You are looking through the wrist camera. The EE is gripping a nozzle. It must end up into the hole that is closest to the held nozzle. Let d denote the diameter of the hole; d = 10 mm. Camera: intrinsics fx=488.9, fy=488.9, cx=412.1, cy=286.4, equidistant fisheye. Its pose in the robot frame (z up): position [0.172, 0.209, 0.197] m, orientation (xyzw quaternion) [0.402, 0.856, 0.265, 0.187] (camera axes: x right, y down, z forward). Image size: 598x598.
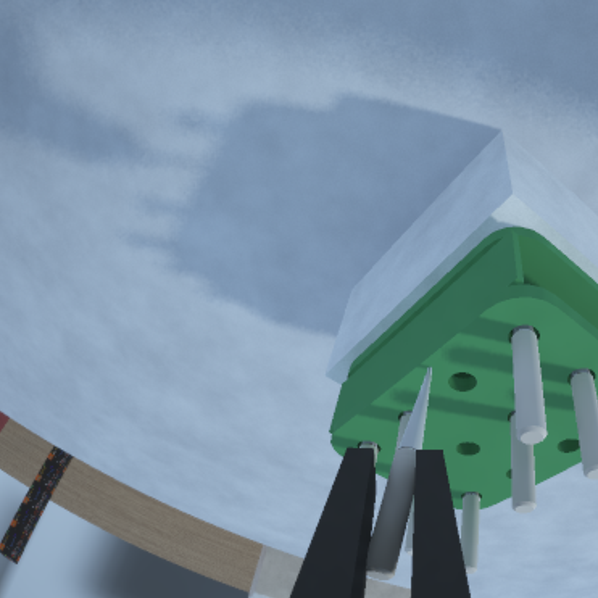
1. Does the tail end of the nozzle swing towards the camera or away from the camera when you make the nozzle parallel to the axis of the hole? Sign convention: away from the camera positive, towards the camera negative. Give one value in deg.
0

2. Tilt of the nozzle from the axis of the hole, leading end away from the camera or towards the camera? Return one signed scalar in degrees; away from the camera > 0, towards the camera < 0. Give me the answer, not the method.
0

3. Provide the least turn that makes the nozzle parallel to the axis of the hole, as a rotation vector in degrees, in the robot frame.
[-4, -3, 0]

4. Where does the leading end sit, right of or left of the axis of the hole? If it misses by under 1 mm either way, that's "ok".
left

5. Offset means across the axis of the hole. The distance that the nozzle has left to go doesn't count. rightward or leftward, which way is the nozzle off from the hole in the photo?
leftward

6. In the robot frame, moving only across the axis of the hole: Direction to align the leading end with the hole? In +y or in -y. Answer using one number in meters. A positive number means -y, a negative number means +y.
-0.013

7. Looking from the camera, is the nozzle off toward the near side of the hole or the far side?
Near side

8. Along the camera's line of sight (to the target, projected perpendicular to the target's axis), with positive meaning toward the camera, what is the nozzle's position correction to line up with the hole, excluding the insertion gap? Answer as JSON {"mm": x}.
{"mm": -6}

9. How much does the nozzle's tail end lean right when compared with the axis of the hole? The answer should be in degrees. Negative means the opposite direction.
-5
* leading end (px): [430, 368]
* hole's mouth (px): [462, 382]
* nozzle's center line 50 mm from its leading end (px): [398, 497]
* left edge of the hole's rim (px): [448, 381]
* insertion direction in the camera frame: [0.11, -0.60, 0.79]
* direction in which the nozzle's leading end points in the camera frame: [0.20, -0.59, 0.78]
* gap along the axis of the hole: 0.000 m
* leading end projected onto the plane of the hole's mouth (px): [430, 367]
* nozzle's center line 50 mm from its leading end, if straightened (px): [414, 500]
